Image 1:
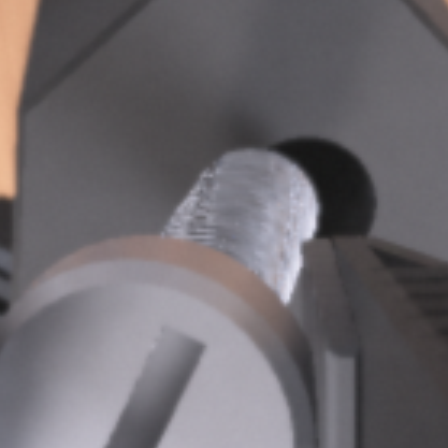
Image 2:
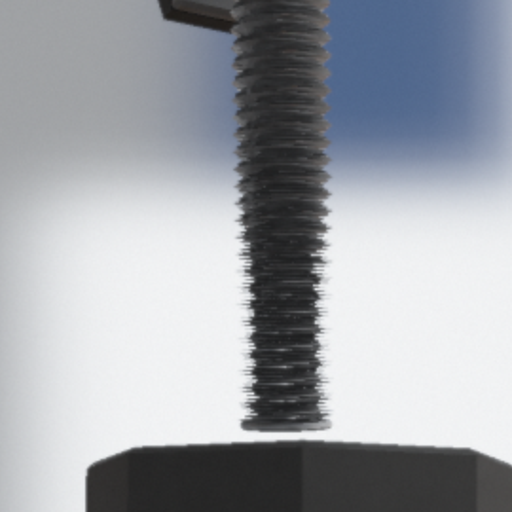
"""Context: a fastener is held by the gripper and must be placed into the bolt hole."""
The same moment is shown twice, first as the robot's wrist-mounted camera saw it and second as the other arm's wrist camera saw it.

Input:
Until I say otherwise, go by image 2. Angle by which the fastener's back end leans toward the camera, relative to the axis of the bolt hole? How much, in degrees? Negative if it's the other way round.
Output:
11

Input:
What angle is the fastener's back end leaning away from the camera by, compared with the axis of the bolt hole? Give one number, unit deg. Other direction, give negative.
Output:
-11

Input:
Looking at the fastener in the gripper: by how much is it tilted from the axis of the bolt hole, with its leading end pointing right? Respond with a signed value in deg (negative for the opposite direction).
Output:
1

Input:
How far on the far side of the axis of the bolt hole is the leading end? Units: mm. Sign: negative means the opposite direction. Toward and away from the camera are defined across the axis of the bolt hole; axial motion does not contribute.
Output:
-4

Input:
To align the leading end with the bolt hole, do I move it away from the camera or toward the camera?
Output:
Away

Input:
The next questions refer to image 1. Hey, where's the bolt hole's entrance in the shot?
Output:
[306, 204]

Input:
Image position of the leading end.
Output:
[255, 208]

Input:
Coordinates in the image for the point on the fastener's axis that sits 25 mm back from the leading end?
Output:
[213, 288]

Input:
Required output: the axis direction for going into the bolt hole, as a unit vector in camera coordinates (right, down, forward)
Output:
[0.01, -0.14, 0.99]

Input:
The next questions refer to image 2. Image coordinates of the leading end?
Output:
[286, 428]

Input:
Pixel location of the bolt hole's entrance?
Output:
[275, 464]

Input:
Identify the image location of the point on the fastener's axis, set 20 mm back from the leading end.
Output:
[283, 230]

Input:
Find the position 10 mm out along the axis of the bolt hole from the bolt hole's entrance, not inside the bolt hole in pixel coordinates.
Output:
[276, 370]

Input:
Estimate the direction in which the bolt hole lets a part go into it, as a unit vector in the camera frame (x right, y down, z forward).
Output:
[0.00, 1.00, -0.07]

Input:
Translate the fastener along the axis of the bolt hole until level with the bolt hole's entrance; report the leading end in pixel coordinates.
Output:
[286, 460]

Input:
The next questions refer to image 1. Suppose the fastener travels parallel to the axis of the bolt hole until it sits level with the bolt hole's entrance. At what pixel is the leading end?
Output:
[252, 195]
